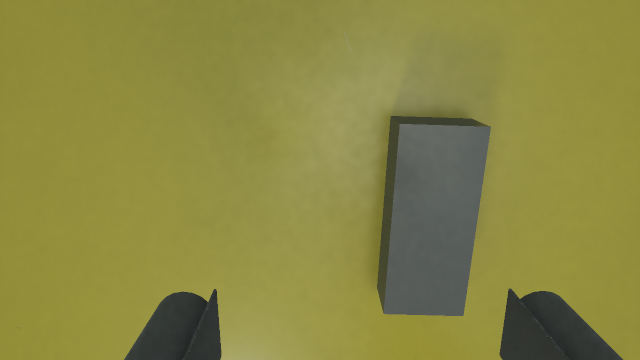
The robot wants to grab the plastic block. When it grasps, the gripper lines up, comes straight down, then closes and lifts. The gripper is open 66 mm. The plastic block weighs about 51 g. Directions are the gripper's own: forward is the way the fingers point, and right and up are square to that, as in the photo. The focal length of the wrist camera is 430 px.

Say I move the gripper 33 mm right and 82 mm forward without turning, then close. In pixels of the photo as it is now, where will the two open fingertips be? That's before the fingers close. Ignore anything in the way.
(342, 203) and (500, 202)

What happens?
It's held firmly, and lifts cleanly.

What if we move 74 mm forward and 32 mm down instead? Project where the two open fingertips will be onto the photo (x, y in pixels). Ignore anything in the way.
(263, 281) and (421, 281)

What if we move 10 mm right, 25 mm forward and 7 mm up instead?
(271, 249) and (505, 248)
